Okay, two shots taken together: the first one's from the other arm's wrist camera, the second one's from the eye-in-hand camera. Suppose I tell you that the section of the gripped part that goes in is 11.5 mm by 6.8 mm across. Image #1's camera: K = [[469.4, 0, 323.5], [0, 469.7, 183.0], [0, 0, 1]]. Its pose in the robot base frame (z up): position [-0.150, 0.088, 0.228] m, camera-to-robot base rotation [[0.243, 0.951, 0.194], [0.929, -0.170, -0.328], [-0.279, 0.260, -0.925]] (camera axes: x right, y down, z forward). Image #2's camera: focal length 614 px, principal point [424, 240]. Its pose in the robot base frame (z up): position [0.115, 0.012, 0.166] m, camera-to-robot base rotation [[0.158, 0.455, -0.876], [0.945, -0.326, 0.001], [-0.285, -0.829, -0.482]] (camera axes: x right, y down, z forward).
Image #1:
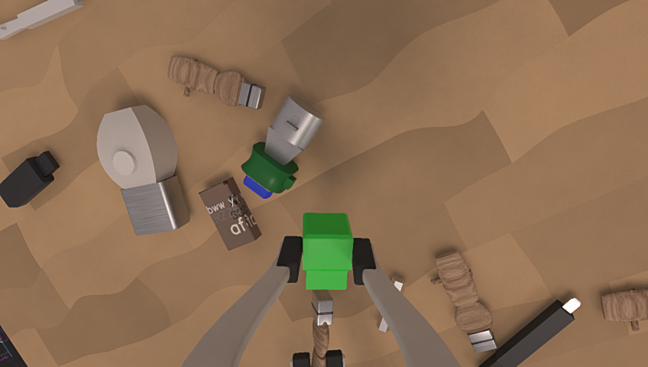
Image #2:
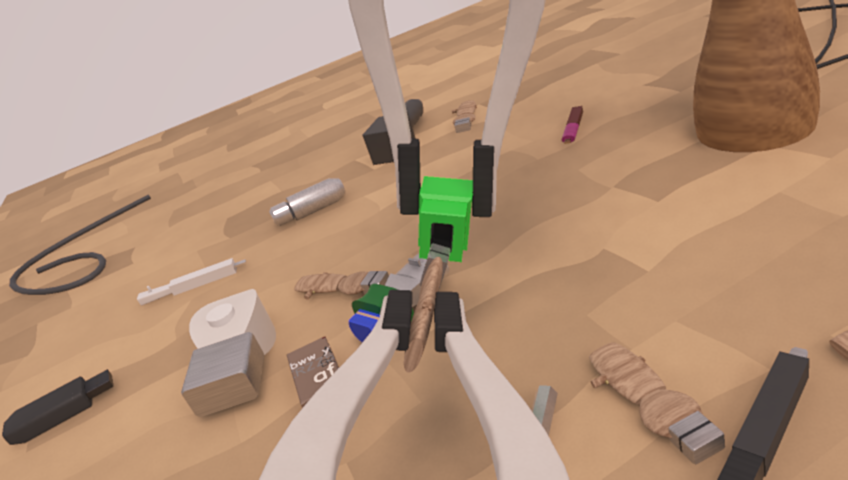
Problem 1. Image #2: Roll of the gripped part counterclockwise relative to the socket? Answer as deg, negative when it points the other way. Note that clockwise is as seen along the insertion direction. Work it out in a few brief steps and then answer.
Across its leading end, its midline runs from [428, 256] to [446, 262]
Matched to the socket, that would run from [427, 258] to [446, 260]
So it's rolled about 12° clockwise
So: -12
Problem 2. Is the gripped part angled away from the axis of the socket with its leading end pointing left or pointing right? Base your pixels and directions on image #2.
Right
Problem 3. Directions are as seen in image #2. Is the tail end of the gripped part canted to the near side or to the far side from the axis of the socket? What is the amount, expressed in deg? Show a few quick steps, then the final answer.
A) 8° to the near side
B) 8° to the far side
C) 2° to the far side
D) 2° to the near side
Leading end at [437, 259]
50 mm back along its center line: [415, 346]
If it were straight, that would be at [419, 366]
The difference has a component of 17.5 px to the near side
At about 2.56 px/mm, that's 17.5 / 2.56 = 6.8 mm
Its tail end leans asin(6.8 / 50) = 8° that way, so its leading end points to the far side
So: A
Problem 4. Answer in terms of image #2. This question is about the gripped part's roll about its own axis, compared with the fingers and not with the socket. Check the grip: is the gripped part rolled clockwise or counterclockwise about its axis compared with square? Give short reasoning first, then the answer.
Across its leading end, its midline runs from [428, 256] to [446, 262]
Square in the fingers, that would run from [427, 258] to [446, 260]
So it's rolled about 13° clockwise
So: Clockwise
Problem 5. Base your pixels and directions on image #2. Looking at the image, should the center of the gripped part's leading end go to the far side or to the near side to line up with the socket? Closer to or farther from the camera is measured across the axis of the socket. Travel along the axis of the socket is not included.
Near side
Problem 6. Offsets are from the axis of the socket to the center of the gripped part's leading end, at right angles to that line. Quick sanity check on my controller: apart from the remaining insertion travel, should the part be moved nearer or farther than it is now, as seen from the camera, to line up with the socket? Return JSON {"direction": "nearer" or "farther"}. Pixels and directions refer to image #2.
{"direction": "nearer"}
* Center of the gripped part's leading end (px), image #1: [322, 295]
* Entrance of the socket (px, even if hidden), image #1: [324, 276]
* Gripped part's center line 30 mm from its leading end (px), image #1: [319, 359]
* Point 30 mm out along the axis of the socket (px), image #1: [322, 337]
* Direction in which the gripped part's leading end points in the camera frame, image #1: [0.05, -0.98, -0.19]
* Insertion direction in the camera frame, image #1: [0.03, -0.94, -0.33]
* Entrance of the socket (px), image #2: [441, 238]
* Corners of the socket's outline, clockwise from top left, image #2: [432, 223], [452, 225], [450, 252], [430, 250]
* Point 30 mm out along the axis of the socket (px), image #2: [432, 292]
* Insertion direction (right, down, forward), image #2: [0.12, -0.57, 0.81]
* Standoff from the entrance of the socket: 10.0 mm
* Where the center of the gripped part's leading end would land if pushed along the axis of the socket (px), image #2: [439, 242]
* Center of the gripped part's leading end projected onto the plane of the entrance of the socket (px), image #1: [323, 274]
